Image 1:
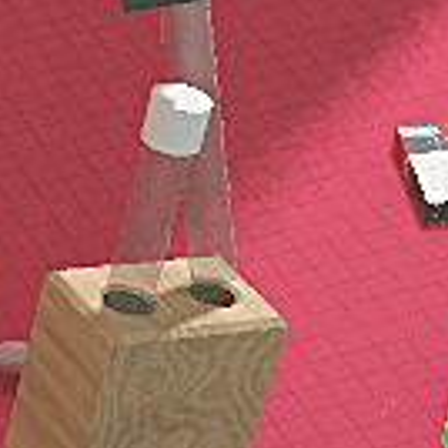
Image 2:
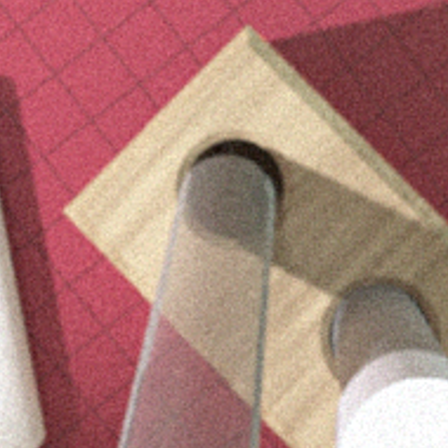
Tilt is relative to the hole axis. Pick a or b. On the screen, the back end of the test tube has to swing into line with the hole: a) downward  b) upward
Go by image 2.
b
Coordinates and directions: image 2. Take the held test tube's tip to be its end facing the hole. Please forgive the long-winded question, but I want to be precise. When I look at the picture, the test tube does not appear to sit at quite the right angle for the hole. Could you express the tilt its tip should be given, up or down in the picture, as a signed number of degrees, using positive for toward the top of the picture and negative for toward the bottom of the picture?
-21°
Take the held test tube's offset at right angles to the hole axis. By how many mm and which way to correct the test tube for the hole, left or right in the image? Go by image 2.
0.7 mm right
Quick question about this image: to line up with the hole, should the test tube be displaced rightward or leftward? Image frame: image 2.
It should be displaced rightward.
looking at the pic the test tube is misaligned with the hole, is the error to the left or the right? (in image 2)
to the left
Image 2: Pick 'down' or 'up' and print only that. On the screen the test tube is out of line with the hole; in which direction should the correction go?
up
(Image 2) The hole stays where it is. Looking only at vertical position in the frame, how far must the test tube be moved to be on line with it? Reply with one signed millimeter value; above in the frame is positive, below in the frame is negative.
+0.7 mm
